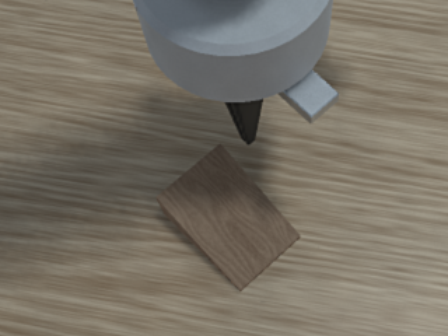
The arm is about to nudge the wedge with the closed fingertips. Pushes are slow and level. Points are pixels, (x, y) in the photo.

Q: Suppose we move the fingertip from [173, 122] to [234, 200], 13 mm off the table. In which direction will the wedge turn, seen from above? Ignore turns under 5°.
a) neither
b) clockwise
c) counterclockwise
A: b
